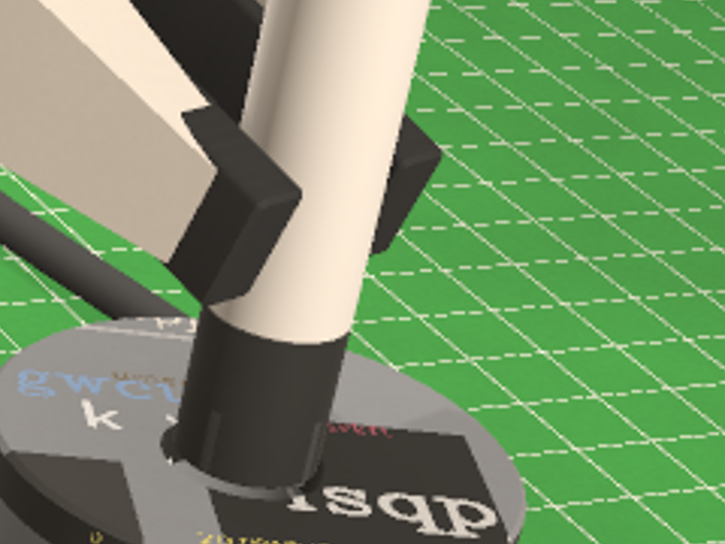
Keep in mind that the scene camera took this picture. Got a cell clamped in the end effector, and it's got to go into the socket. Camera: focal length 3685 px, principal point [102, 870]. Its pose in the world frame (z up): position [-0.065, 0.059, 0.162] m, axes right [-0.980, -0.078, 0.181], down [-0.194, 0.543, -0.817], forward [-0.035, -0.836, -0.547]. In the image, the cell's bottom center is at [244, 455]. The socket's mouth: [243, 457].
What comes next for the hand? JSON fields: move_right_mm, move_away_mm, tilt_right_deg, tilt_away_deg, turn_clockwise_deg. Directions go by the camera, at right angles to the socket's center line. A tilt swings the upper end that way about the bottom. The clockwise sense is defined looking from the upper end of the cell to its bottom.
{"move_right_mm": -0.1, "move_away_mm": -0.3, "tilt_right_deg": 0, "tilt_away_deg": 0, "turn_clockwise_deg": 0}
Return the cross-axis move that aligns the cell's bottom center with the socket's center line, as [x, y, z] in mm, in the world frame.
[0.1, 0.3, 0.0]
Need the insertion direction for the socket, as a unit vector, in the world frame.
[0.00, 0.00, -1.00]
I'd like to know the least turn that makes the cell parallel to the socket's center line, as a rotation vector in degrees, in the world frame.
[0, 0, 0]
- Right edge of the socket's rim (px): [325, 476]
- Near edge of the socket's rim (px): [234, 495]
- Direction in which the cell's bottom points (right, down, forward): [-0.18, 0.82, 0.55]
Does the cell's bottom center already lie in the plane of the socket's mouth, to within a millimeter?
Yes
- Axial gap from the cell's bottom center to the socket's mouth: 0 mm
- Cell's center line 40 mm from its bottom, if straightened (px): [333, 67]
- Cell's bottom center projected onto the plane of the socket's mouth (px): [244, 456]
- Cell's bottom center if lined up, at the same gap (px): [243, 456]
